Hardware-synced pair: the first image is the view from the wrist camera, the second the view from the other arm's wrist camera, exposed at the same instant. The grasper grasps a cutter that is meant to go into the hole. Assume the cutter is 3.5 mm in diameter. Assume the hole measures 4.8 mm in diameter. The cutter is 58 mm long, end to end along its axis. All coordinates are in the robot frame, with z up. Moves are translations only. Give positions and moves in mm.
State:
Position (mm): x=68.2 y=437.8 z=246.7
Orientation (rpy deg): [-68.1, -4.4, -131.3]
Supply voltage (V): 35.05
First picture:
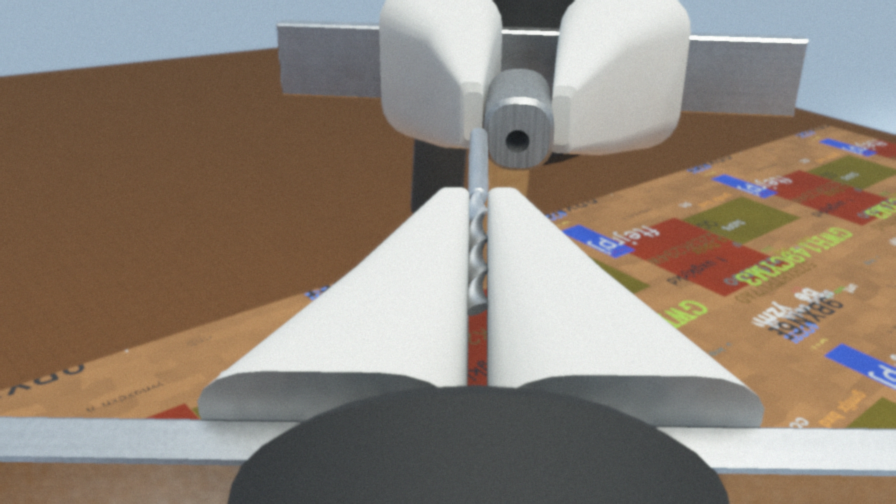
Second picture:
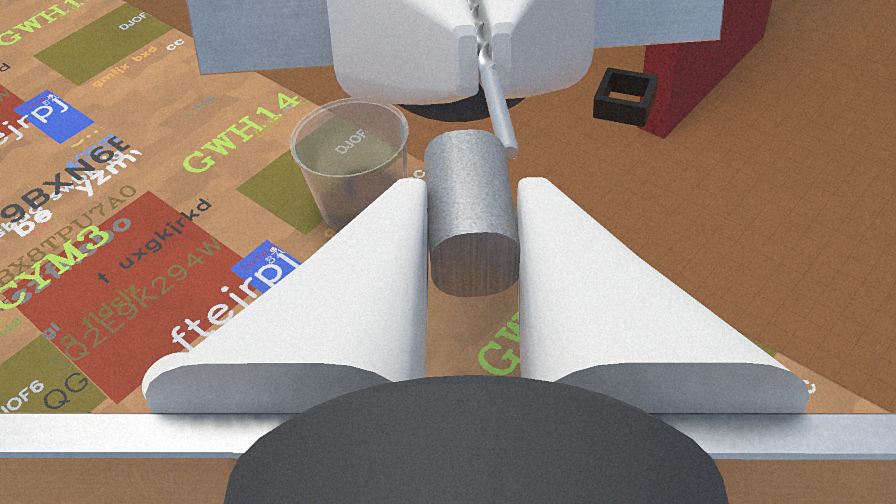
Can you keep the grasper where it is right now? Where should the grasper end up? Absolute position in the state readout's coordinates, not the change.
x=68.2 y=437.8 z=246.7
